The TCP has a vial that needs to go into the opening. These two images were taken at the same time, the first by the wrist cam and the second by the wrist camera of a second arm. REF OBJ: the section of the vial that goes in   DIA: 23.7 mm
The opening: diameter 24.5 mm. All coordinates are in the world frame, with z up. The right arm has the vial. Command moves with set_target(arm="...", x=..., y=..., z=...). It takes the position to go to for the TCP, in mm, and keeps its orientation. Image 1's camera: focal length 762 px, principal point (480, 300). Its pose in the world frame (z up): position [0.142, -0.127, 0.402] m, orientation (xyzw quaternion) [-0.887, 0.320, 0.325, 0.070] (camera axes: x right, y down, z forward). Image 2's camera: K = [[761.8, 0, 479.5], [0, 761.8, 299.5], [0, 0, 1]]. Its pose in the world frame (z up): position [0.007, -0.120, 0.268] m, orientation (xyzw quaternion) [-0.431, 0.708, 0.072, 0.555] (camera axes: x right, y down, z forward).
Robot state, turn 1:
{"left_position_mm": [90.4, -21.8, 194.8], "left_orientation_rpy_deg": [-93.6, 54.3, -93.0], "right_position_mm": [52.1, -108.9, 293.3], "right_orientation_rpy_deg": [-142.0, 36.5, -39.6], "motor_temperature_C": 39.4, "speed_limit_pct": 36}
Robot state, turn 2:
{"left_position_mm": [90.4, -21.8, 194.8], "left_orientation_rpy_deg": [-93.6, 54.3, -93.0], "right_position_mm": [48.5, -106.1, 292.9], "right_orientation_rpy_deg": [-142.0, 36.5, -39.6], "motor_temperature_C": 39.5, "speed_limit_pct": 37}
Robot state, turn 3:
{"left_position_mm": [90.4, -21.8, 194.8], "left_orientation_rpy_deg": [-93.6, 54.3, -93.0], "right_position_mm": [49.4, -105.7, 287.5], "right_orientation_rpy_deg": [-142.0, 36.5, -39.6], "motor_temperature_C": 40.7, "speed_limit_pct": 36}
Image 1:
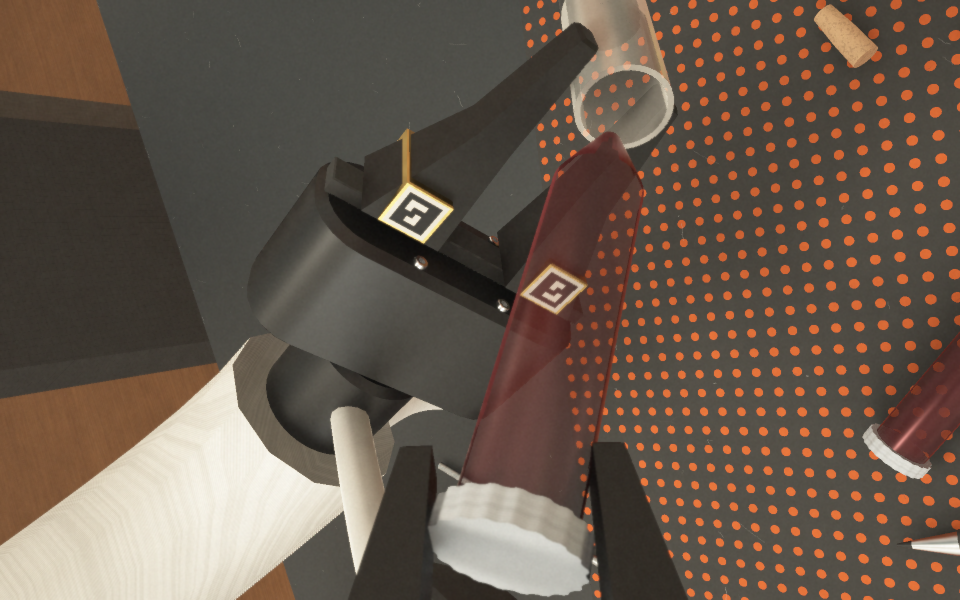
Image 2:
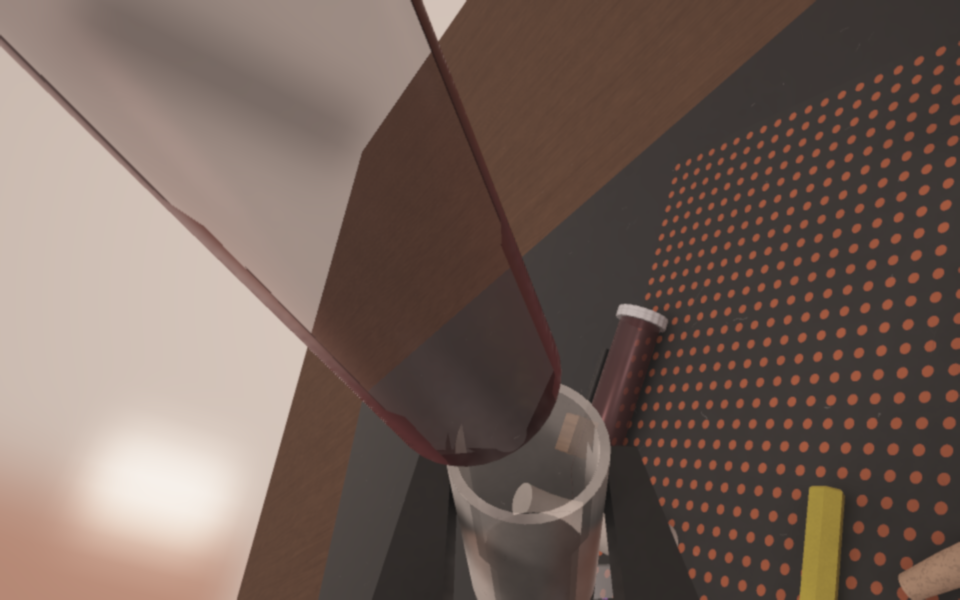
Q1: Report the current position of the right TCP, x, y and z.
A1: [49.4, -105.7, 287.5]

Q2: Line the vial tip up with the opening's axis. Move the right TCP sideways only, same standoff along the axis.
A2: set_target(arm="right", x=54.0, y=-107.8, z=285.4)
